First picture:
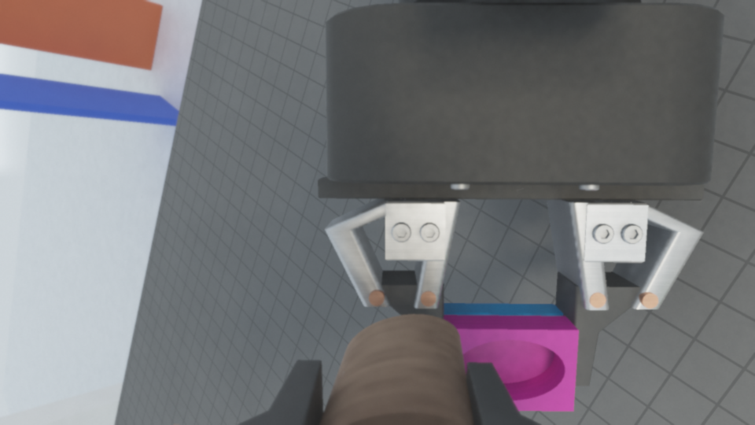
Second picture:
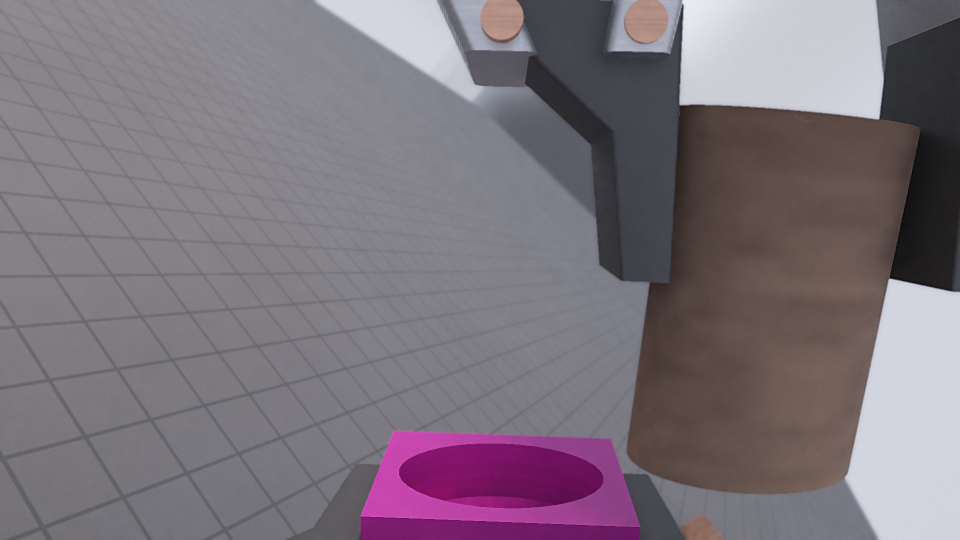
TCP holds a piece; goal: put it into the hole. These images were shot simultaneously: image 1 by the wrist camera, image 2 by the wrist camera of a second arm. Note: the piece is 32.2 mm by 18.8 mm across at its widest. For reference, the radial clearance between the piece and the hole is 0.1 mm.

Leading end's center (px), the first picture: [401, 348]
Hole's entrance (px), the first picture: [510, 370]
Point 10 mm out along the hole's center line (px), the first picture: [518, 388]
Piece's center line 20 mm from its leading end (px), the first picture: [397, 388]
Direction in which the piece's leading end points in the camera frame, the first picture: [0.08, -0.17, 0.98]
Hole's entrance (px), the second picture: [500, 472]
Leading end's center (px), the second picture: [738, 455]
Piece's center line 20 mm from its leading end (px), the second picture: [763, 313]
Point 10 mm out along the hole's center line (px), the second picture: [502, 414]
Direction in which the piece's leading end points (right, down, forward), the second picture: [-0.09, 0.98, 0.18]
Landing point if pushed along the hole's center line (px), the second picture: [730, 524]
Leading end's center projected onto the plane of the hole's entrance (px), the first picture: [401, 333]
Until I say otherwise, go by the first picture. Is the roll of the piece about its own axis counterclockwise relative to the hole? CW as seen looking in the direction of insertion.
Yes
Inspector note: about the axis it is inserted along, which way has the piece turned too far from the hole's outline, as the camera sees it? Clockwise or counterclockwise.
counterclockwise
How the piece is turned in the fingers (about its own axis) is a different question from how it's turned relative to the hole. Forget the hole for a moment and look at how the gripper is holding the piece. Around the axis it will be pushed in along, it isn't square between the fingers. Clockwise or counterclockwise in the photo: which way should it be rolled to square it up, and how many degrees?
clockwise, 16 degrees
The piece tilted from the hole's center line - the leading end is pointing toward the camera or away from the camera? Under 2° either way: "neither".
neither
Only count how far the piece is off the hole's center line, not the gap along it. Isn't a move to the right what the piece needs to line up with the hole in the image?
Yes
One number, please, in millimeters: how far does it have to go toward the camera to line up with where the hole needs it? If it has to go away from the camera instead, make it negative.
-19.9 mm
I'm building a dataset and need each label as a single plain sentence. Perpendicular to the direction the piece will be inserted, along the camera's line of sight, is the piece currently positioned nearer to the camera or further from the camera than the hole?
It is positioned nearer to the camera.
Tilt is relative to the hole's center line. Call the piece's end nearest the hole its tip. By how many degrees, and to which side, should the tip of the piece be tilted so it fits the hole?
4° to the left
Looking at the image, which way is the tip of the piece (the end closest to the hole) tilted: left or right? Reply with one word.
right
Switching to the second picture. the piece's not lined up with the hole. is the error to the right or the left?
to the right
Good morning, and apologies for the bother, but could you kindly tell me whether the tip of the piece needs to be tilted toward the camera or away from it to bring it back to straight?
Away
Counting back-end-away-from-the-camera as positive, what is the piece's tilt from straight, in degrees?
2 degrees
